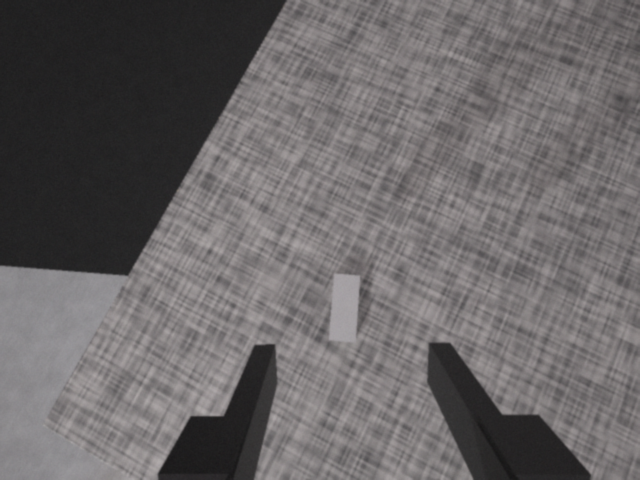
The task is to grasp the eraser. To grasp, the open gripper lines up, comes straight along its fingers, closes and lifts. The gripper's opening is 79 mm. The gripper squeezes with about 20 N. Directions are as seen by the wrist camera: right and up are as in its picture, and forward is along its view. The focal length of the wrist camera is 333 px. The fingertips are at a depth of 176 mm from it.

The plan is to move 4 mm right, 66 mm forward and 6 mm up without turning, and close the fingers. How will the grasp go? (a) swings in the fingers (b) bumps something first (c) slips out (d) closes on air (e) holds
d

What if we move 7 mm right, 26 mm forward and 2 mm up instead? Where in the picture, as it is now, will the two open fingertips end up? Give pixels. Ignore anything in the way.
(293, 343) and (424, 342)

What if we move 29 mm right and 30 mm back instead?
(334, 387) and (517, 386)

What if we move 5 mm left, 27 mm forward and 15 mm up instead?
(274, 320) and (404, 319)

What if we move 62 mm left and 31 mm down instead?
(159, 420) and (307, 420)
